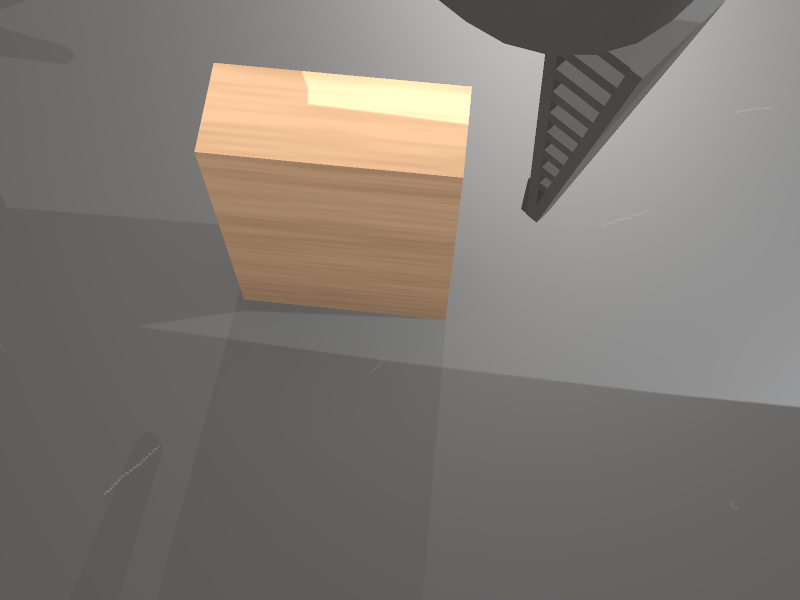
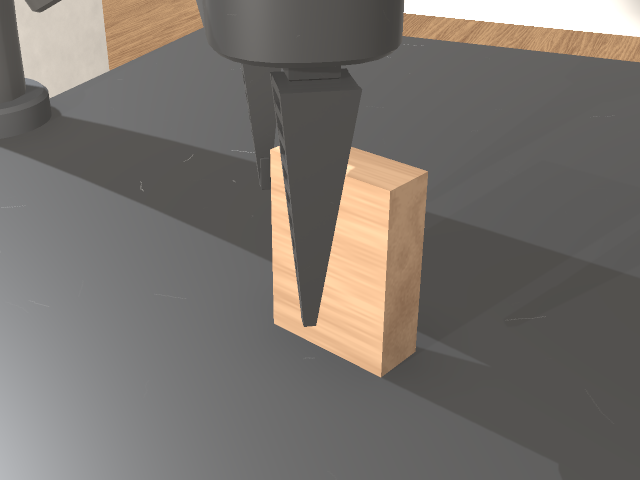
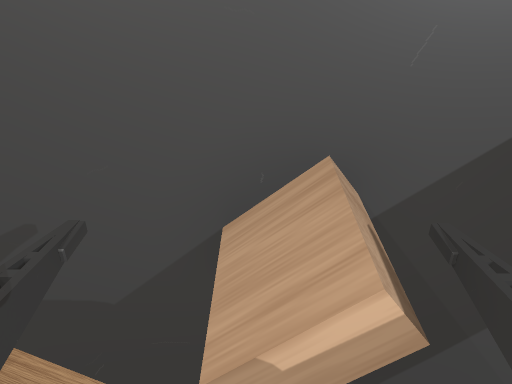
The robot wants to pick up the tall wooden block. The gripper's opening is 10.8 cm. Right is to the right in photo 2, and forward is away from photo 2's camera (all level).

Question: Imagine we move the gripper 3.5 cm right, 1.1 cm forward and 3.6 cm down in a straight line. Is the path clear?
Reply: Yes
